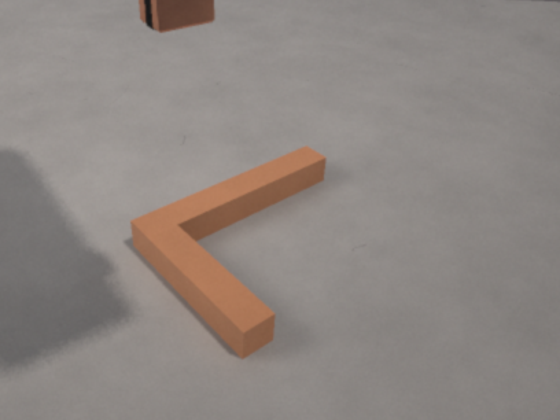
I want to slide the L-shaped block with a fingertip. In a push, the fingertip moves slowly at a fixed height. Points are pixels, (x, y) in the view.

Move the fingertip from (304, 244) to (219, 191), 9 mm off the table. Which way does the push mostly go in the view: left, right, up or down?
left

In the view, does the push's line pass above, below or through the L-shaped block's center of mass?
Above it

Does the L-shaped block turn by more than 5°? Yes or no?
Yes
